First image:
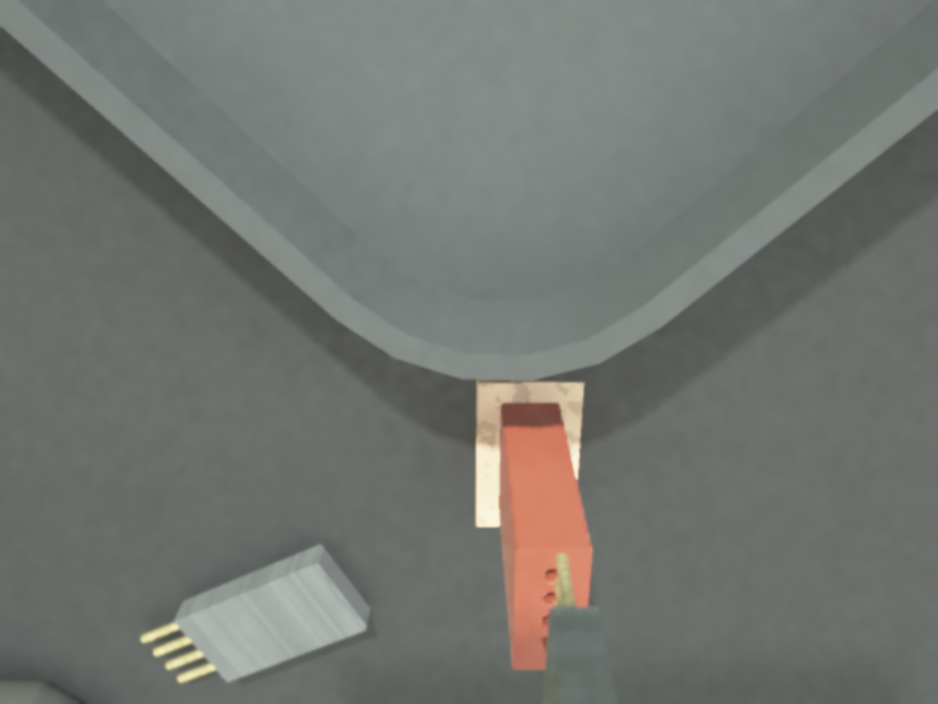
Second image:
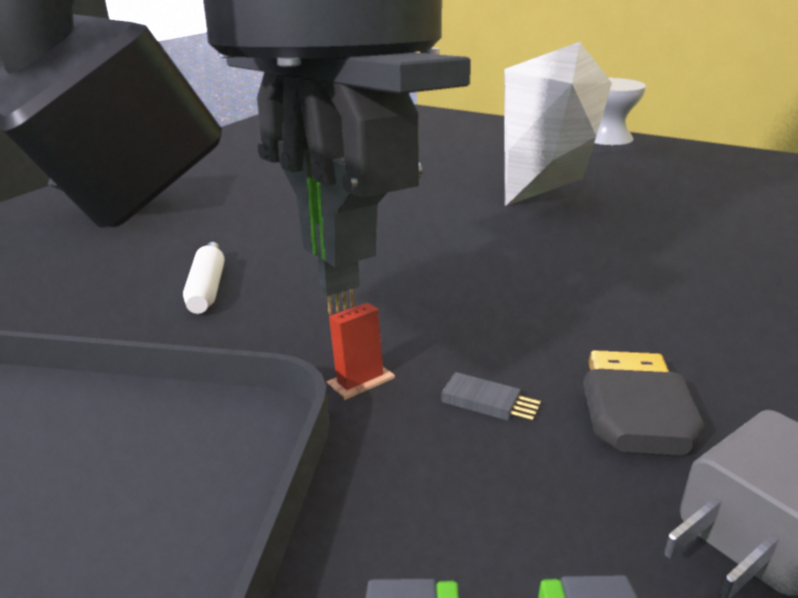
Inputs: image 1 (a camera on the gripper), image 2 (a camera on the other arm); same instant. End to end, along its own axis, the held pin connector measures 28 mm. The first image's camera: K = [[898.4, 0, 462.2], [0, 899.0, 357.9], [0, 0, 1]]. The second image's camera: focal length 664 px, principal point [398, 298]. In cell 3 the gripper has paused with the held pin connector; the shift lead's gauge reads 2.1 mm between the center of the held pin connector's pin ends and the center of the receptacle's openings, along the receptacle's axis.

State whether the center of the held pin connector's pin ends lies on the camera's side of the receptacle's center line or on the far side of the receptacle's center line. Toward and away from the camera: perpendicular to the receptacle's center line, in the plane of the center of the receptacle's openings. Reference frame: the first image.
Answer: Camera's side
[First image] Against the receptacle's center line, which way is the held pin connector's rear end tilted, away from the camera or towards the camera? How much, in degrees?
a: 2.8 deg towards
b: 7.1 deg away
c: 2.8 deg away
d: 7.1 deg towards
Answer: c
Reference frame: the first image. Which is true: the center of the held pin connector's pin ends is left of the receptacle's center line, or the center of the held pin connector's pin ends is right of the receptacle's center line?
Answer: Right
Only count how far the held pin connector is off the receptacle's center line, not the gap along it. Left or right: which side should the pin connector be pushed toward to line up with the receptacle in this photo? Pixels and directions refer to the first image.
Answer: left
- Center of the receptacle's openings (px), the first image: [550, 610]
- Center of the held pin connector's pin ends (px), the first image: [558, 593]
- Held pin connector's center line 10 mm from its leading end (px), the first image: [574, 695]
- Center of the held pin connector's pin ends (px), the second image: [341, 310]
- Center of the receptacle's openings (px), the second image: [353, 312]
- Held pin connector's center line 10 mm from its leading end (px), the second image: [339, 278]
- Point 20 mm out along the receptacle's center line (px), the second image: [347, 250]
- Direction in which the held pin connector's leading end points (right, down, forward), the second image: [0.02, 0.91, 0.41]
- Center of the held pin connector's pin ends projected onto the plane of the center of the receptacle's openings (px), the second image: [342, 316]
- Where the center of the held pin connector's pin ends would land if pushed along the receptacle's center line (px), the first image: [556, 575]
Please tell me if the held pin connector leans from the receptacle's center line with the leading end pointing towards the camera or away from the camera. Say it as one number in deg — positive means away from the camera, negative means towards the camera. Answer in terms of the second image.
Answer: -1.4
